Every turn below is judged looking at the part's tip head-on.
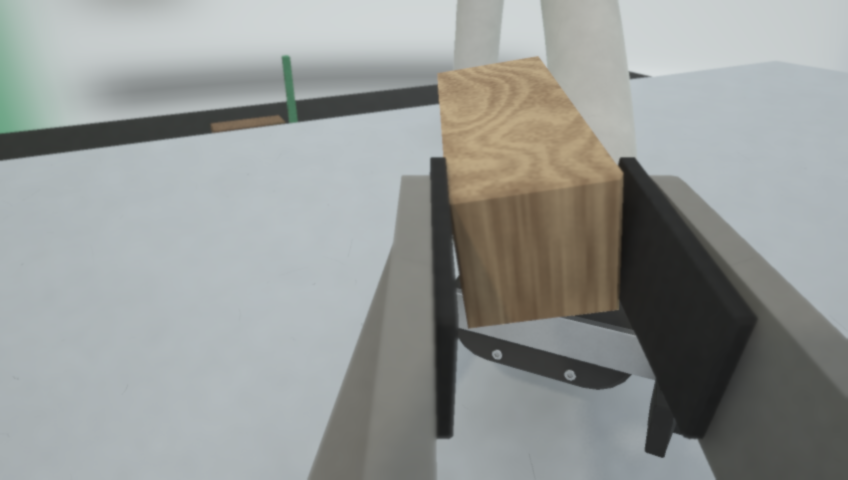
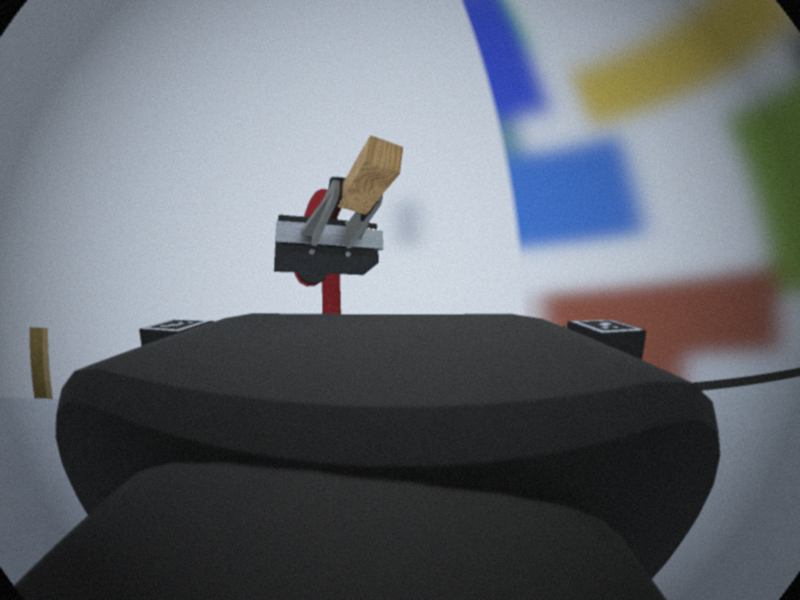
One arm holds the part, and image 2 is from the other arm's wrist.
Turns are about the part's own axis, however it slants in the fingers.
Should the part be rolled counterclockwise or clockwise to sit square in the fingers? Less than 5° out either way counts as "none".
counterclockwise

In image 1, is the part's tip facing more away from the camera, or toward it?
away
